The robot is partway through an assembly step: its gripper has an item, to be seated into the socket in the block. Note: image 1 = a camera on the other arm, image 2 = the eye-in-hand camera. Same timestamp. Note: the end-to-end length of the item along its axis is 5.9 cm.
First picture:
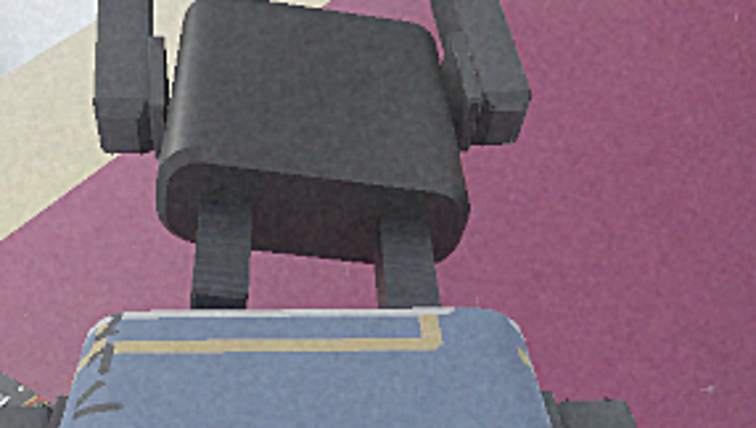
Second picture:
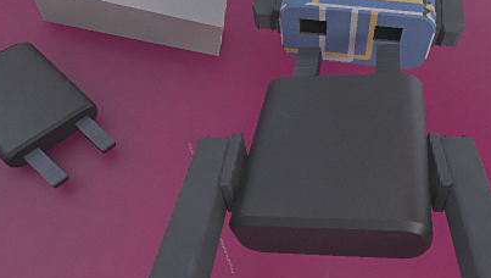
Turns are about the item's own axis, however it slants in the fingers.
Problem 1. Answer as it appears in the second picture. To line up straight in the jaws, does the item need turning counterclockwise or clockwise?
Clockwise
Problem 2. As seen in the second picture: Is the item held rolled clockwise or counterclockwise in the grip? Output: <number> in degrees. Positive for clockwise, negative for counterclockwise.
-7
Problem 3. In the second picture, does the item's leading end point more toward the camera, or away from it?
Away
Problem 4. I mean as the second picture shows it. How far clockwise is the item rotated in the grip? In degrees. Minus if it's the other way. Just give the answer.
-7
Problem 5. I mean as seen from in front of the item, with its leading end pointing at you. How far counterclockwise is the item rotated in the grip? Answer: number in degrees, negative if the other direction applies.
-7
